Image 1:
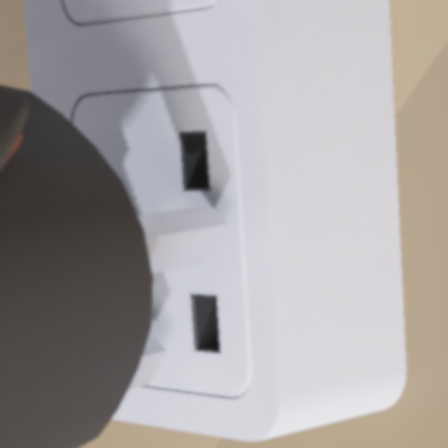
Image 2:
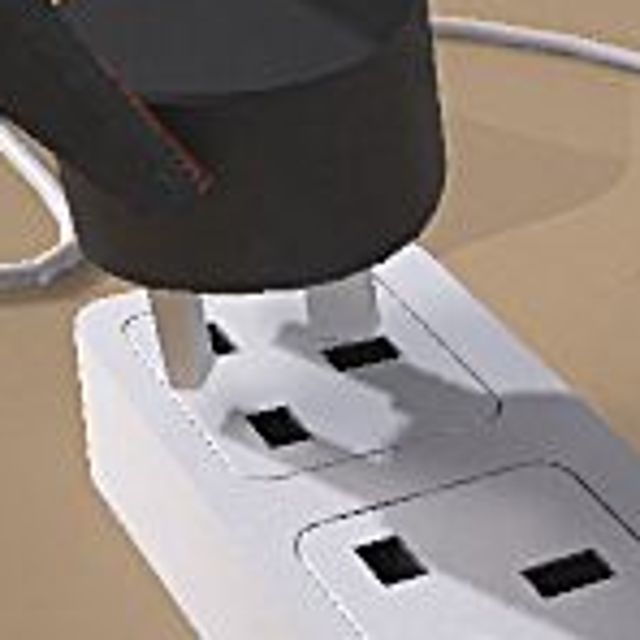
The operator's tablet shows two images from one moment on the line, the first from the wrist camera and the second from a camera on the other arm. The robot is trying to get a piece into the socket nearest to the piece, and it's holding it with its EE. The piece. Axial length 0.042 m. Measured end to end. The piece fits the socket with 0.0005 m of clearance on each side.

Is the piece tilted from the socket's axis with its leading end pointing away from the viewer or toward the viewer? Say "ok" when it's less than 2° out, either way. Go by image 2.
ok

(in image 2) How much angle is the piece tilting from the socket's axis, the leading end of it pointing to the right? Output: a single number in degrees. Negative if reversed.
8

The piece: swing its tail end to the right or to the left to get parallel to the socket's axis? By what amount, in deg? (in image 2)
8° right

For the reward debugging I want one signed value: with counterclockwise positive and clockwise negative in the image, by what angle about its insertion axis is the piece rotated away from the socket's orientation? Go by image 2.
-39°

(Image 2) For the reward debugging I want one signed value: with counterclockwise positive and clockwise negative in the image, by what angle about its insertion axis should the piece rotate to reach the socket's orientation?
39°

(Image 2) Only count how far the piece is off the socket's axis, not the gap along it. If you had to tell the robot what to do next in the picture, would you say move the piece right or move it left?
I'd say move it right.

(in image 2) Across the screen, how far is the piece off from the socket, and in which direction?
2.6 mm to the left

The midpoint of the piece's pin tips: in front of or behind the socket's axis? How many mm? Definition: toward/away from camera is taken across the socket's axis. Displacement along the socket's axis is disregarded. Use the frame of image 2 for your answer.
0.1 mm in front
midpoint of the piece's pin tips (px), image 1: (136, 252)
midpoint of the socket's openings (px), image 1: (156, 241)
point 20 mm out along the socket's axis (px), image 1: (26, 253)
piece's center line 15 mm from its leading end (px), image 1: (46, 268)
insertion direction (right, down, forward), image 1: [0.60, -0.12, 0.79]
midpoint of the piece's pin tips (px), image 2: (289, 332)
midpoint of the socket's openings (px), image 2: (310, 365)
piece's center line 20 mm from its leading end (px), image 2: (262, 189)
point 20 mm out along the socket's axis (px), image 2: (307, 226)
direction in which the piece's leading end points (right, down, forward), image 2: [0.05, 0.75, 0.66]
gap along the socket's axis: 5.0 mm
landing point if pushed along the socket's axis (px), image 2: (290, 366)
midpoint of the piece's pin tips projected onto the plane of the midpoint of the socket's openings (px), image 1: (167, 249)

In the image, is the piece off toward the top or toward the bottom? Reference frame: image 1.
Bottom

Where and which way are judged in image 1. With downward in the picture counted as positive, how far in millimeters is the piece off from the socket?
+1.2 mm

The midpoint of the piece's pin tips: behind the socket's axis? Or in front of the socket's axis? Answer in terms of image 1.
in front

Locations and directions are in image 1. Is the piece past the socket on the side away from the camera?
No
